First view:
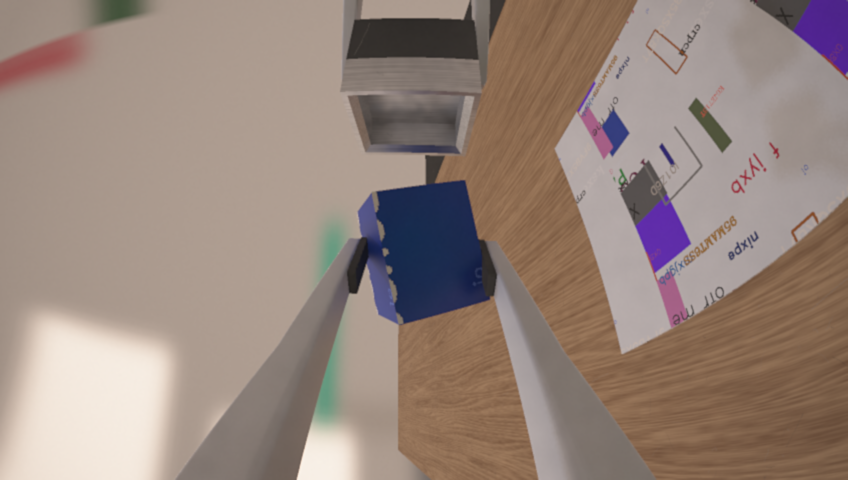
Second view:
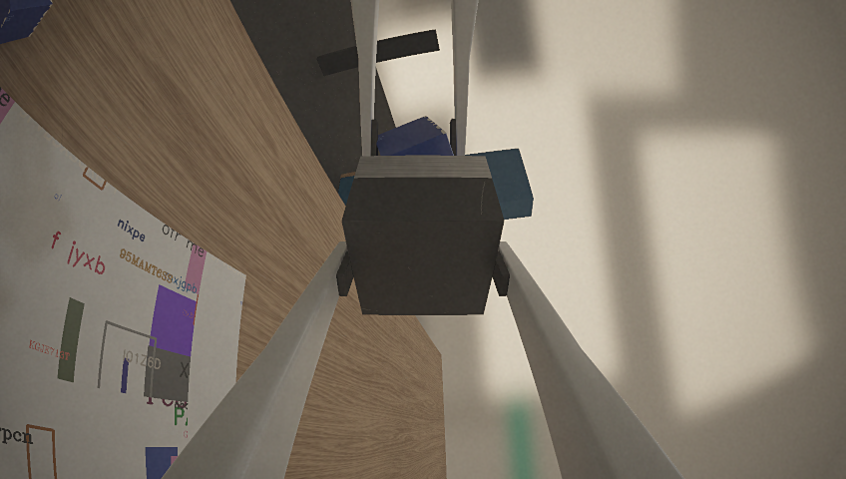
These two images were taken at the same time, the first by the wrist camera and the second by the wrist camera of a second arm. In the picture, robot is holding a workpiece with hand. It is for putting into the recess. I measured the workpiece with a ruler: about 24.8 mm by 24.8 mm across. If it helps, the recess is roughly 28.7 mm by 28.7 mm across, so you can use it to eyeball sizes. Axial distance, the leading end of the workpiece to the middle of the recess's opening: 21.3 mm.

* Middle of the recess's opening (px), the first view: (411, 127)
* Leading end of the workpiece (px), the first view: (406, 196)
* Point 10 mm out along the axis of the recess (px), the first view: (410, 157)
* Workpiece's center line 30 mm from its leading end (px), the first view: (428, 302)
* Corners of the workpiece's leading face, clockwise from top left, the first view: (371, 191), (465, 179), (431, 200), (356, 211)
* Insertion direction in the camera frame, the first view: [0.02, -0.97, 0.23]
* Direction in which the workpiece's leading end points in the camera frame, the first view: [-0.20, -0.98, 0.04]
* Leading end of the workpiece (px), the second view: (425, 174)
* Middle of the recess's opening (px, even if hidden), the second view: (422, 205)
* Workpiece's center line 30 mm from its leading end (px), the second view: (410, 151)
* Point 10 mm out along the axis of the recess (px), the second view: (422, 187)
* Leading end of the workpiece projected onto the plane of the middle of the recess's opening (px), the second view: (425, 210)
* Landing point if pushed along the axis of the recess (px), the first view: (409, 130)
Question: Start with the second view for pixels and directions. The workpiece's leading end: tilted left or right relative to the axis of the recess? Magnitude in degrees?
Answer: Right, 13°
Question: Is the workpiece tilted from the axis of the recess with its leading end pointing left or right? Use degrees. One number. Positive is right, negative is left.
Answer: 13
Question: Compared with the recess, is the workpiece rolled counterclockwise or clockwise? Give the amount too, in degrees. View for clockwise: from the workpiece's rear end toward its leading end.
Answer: Clockwise, 18°
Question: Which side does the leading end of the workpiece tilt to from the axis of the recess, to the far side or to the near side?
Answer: Near side
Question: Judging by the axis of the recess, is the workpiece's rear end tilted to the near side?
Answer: No
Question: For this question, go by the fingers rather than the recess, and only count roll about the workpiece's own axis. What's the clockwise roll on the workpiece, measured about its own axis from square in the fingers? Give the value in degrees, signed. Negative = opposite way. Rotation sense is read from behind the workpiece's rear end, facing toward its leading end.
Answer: 19
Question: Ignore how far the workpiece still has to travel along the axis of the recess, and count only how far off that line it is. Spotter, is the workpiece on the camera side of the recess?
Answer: No
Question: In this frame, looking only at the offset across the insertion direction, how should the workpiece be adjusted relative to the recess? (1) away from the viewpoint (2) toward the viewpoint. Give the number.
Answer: 2
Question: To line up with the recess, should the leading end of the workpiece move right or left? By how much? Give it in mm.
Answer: Left, 0.9 mm
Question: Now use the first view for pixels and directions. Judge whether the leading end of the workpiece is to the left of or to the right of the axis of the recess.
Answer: Left
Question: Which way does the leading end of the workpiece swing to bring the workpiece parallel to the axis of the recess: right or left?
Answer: Right
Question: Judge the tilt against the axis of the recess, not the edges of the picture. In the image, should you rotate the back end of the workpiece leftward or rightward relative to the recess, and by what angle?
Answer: Leftward, 13°
